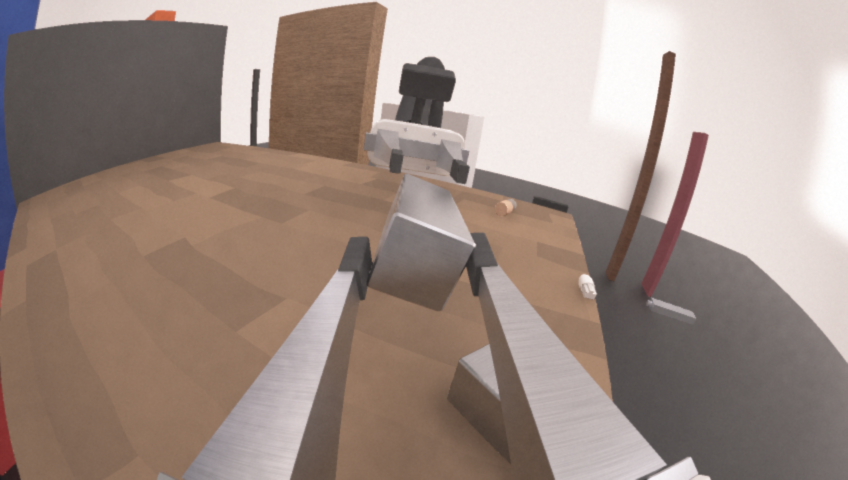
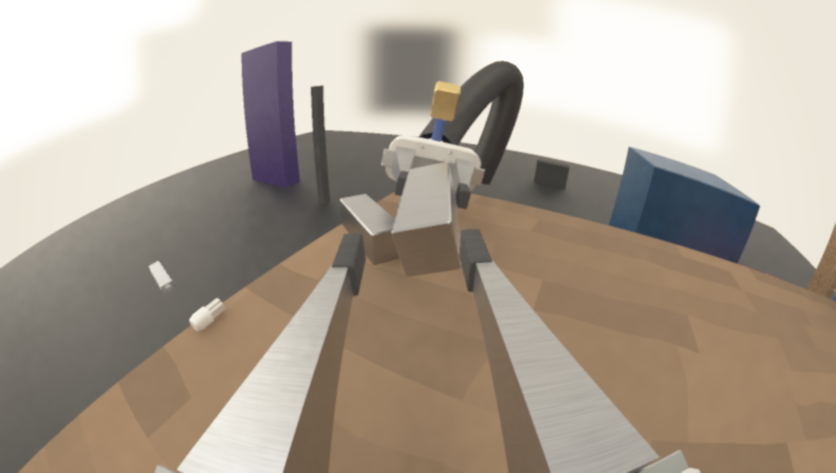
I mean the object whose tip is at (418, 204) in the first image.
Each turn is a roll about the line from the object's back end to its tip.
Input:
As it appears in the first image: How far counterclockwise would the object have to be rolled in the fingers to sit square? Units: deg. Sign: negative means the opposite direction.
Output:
24.6
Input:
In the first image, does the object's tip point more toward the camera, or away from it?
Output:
away
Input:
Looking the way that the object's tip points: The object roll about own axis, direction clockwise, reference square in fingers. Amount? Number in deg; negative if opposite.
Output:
24.6
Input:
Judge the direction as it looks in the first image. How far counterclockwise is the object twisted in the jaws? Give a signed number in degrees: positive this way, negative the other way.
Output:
-24.6
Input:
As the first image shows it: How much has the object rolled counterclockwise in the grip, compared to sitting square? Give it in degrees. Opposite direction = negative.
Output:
-24.6
